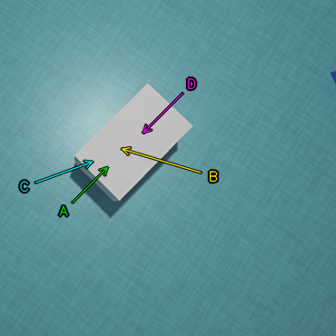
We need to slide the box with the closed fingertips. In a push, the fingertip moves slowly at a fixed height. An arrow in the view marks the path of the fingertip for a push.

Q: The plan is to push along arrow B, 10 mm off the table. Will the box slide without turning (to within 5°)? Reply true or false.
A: true
